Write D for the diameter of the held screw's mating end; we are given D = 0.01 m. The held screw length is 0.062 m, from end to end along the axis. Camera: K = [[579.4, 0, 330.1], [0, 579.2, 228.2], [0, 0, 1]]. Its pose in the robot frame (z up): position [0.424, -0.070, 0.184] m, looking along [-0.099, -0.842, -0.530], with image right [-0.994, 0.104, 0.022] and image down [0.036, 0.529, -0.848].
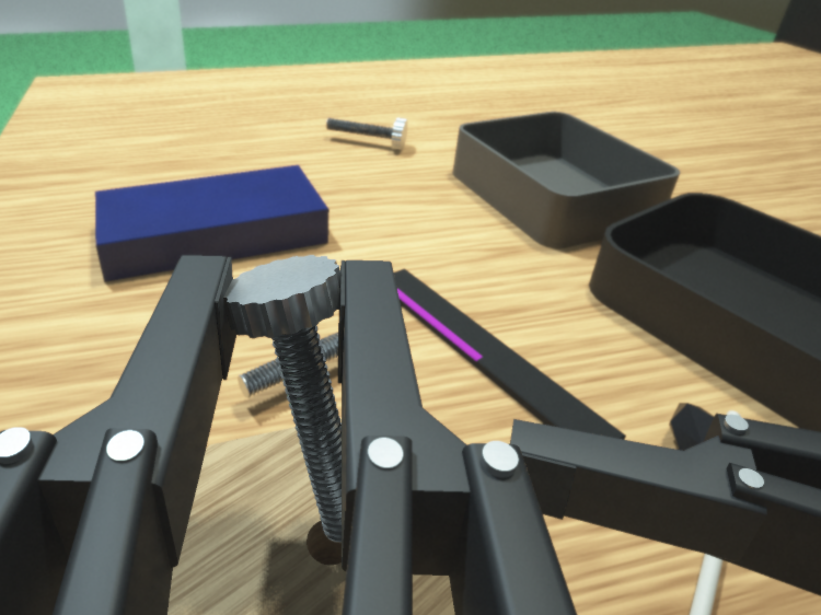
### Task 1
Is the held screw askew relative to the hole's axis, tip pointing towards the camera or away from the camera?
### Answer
Towards
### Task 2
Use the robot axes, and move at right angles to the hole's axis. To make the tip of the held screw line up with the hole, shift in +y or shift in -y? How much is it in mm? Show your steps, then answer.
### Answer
Move right ≈ -3.3 mm, along [-0.99, 0.16, 0.00]
Move away from the camera ≈ 2.1 mm, along [-0.16, -0.99, 0.00]
y: -3.3 × 0.16 + 2.1 × -0.99 = -2.6 mm
=> -y, 2.6 mm
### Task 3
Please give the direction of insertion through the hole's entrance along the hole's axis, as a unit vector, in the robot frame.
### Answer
[0.00, 0.00, -1.00]
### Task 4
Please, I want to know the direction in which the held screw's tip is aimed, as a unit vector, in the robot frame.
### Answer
[-0.21, 0.30, -0.93]
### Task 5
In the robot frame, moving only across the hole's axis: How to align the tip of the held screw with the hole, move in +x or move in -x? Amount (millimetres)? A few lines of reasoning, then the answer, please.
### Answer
Move right ≈ -3.3 mm, along [-0.99, 0.16, 0.00]
Move away from the camera ≈ 2.1 mm, along [-0.16, -0.99, 0.00]
x: -3.3 × -0.99 + 2.1 × -0.16 = 2.9 mm
=> +x, 2.9 mm
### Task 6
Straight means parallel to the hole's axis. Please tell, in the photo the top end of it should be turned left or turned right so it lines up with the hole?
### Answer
right
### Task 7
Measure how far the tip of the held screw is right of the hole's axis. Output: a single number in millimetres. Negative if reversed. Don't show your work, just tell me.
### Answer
3.3
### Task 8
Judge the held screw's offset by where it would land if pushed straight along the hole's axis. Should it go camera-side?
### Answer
No.
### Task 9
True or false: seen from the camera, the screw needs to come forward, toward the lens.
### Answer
False
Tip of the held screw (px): (345, 526)
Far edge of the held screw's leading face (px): (346, 510)
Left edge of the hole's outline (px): (306, 539)
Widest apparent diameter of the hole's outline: 47 px
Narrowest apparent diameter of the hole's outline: 46 px
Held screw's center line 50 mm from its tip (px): (293, 330)
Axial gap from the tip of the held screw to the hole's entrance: 9.7 mm
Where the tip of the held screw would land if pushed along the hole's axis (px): (343, 550)
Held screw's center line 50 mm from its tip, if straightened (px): (354, 368)
